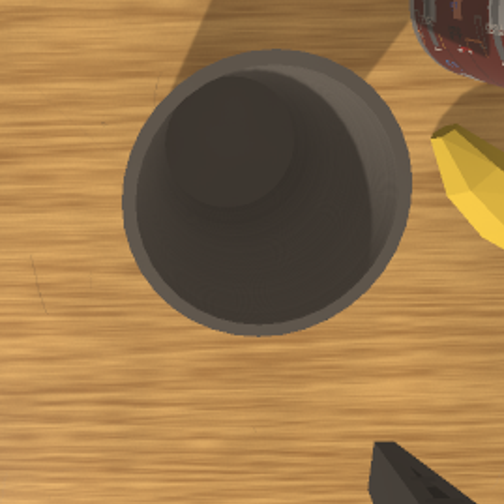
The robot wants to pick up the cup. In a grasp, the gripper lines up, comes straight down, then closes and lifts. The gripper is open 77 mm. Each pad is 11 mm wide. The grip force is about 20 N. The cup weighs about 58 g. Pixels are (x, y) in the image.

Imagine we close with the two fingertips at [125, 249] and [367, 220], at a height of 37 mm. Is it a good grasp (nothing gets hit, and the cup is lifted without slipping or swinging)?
Yes.
